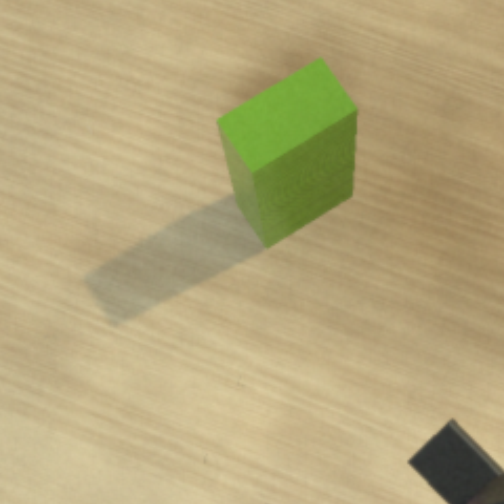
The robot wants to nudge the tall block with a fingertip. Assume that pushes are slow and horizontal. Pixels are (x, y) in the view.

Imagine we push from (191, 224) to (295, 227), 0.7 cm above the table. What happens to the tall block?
It slides, and turns counterclockwise by about 30° (seen from above).
